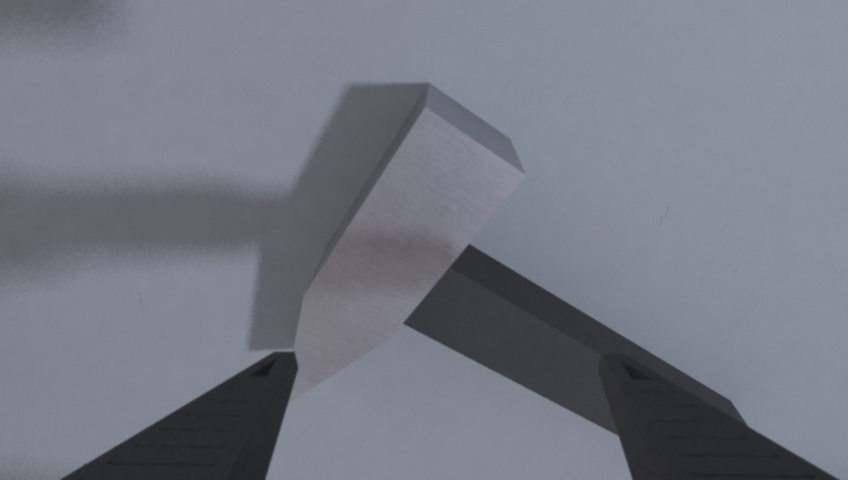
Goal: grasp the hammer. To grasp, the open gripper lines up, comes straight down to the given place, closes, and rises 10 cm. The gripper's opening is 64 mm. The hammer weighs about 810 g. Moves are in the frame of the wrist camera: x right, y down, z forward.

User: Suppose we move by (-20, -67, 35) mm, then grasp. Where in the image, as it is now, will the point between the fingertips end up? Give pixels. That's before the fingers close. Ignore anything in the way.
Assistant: (370, 96)

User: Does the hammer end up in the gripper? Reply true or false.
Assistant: false

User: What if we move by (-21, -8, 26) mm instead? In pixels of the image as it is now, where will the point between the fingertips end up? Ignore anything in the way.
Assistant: (361, 306)

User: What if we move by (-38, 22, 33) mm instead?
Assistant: (308, 406)
